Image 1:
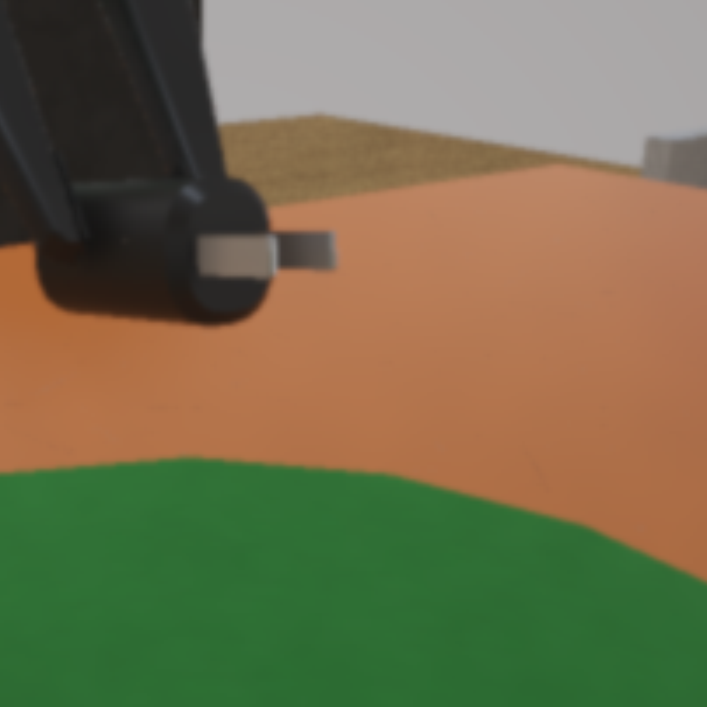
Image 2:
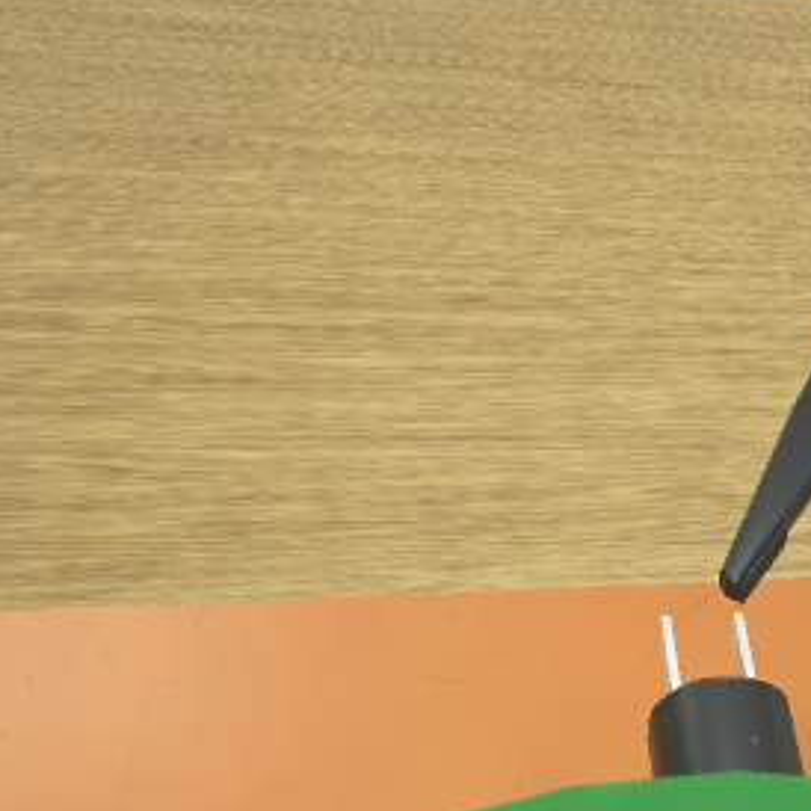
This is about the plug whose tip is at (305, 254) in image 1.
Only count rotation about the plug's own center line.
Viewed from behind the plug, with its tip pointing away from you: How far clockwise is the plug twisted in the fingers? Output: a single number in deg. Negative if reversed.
+6.6

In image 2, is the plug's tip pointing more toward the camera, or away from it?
Away

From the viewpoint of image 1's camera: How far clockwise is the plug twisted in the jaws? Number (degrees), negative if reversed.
-6.6

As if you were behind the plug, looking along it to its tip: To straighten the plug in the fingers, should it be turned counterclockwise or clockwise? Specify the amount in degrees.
6.6° counterclockwise
